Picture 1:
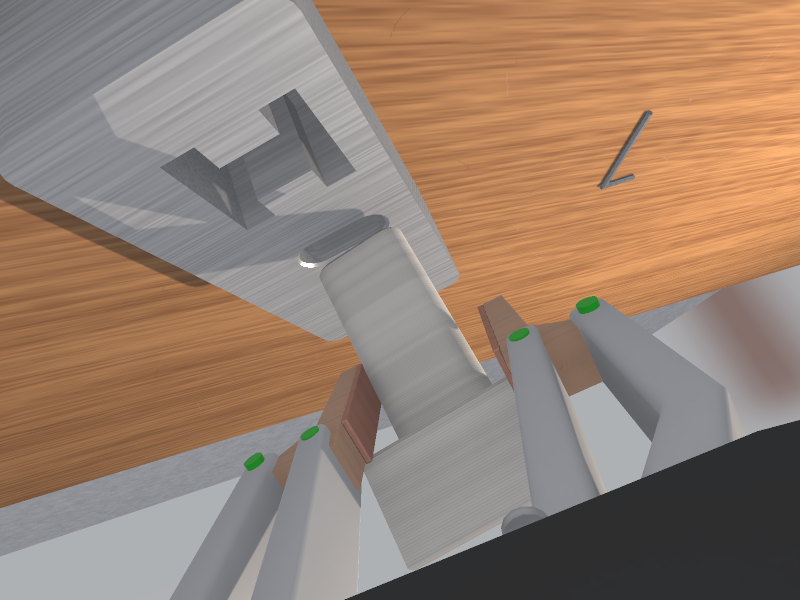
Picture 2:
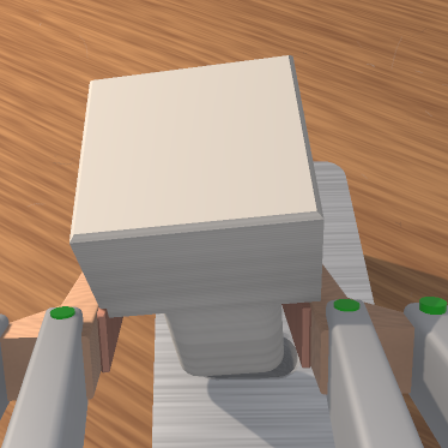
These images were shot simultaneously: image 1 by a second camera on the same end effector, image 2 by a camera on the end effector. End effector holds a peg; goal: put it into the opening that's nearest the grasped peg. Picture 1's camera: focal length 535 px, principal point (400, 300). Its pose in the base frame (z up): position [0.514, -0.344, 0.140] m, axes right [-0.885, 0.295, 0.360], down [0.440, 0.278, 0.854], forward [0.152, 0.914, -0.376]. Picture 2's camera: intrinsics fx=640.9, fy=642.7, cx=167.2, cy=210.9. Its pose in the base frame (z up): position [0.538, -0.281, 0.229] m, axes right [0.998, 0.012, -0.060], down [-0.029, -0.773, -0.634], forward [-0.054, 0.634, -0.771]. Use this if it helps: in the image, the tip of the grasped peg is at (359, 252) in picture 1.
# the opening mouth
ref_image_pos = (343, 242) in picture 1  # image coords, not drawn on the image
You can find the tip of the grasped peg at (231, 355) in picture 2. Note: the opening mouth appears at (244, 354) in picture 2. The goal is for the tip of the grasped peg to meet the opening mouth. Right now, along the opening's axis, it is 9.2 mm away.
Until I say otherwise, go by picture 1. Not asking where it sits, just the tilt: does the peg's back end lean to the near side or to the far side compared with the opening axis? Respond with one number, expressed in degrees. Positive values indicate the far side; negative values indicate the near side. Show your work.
Tip at (359, 252)
50 mm back along its center line: (432, 388)
If it were straight, that would be at (417, 397)
The difference has a component of 0.8 px to the near side
At about 0.75 px/mm, that's 0.8 / 0.75 = 1.1 mm
Its back end leans asin(1.1 / 50) = 1° that way, so its tip points to the far side
So: -1
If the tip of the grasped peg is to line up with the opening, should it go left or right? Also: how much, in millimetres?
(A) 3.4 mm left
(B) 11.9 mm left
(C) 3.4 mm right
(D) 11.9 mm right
A
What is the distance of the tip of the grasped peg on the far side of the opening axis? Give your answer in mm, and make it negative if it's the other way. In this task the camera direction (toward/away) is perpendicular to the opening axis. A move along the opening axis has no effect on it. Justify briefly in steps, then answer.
Picture 1: tip at (359, 252), opening at (343, 242)
Picture 2: tip at (231, 355), opening at (244, 354)
Let g be the gap along the axis, d the offset away from picture 1's camera, and s the offset to the right in picture 1
s ≈ 3.4 mm
In picture 1 it looks 5.0 mm out along the axis: 0.87 g + 0.5 d - 0.01 s = 5.0
In picture 2 it looks -0.8 mm out along the axis: 0.45 g + 0.89 d + 0.08 s = -0.8
Solving: g = 9.1 mm, d = -5.8 mm
So: -5.8
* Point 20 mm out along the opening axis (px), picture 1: (363, 292)
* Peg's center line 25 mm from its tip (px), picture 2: (222, 311)
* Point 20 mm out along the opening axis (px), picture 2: (247, 321)
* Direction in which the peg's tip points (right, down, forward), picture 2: [0.16, 0.63, 0.76]
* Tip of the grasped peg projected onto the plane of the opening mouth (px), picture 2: (230, 370)
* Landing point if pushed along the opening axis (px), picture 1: (349, 229)
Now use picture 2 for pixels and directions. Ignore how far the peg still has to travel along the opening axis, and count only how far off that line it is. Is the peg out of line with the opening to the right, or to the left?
left
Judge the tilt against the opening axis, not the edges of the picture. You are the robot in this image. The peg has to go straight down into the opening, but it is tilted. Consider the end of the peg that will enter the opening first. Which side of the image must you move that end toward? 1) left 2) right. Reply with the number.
1
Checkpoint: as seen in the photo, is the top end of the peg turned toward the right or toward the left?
left
